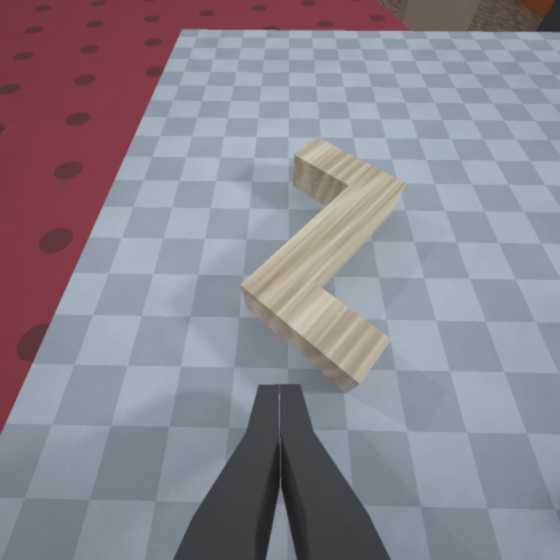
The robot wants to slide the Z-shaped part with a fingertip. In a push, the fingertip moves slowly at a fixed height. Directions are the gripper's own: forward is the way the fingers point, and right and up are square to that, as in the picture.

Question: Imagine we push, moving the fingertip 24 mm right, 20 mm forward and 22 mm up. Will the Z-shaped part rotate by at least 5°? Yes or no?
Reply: Yes
